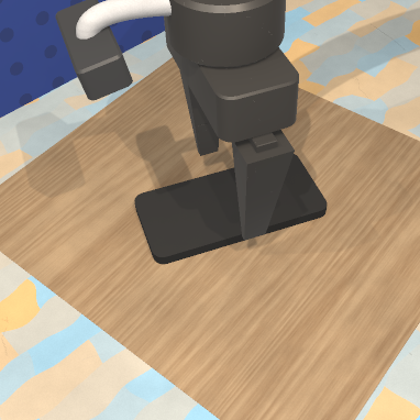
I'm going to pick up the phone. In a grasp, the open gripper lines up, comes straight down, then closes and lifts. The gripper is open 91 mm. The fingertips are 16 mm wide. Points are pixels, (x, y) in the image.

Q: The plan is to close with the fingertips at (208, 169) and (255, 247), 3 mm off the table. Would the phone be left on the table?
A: No
